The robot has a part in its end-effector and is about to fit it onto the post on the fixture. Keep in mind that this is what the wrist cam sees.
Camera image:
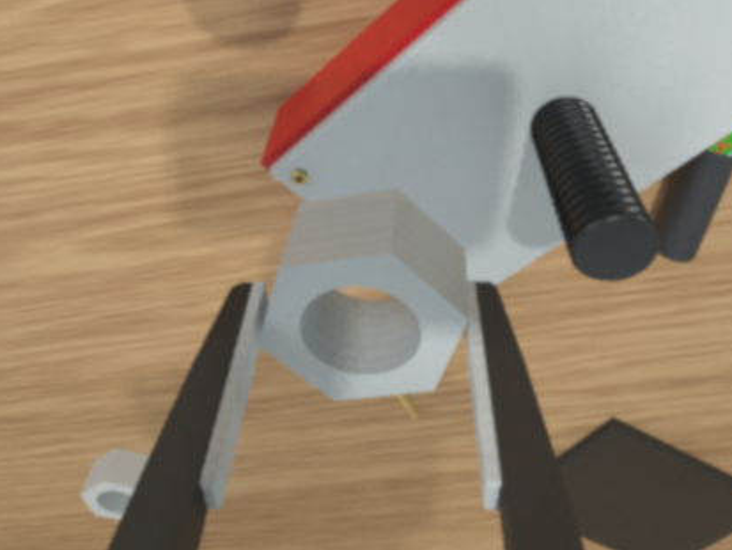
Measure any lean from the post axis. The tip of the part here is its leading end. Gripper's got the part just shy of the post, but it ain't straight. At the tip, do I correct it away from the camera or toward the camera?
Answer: Toward
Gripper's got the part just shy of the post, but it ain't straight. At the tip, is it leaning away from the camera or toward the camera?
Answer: Away
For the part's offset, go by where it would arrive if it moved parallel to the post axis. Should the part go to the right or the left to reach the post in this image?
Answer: The right
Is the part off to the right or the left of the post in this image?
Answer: The left
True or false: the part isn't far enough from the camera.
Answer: True
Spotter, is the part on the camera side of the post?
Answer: Yes
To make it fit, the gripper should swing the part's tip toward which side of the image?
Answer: Left
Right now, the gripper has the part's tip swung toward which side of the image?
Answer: Right
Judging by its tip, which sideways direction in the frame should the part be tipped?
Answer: Left
